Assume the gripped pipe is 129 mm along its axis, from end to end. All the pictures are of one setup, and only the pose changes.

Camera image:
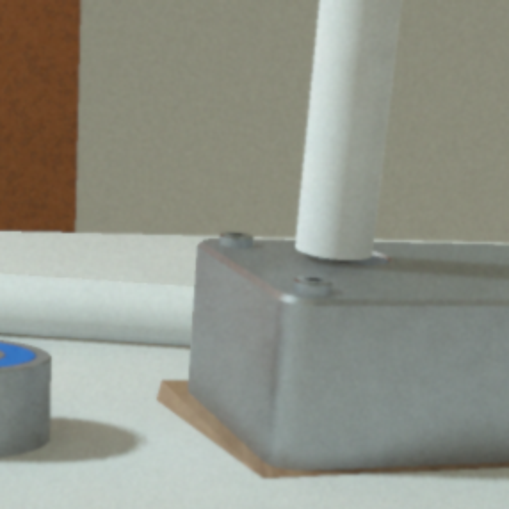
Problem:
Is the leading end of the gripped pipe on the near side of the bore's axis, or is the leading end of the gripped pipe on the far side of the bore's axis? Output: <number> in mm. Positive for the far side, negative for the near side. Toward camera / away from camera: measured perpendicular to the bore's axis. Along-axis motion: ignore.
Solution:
-5
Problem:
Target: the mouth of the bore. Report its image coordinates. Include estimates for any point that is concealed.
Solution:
(347,255)
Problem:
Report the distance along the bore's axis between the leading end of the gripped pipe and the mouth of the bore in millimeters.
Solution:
1 mm

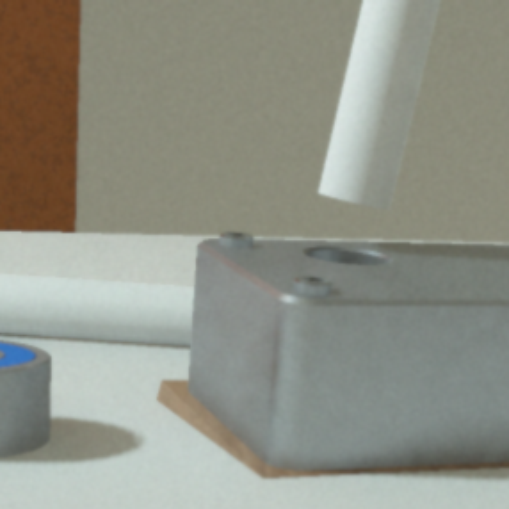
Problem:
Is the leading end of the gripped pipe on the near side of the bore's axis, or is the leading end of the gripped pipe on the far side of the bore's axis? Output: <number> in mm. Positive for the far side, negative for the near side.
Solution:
10
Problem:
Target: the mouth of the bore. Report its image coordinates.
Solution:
(347,255)
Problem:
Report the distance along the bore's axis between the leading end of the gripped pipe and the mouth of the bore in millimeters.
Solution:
7 mm
